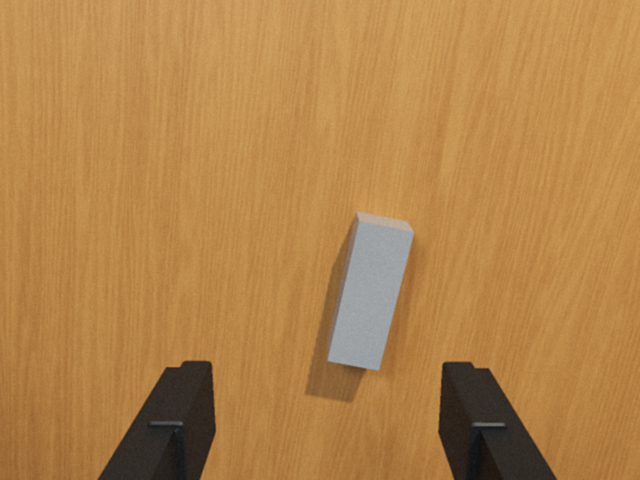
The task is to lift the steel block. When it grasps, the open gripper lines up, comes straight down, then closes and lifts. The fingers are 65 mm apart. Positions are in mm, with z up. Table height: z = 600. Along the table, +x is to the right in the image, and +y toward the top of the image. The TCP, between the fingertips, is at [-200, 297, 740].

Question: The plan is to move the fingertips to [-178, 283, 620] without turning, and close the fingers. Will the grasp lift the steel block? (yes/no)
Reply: yes
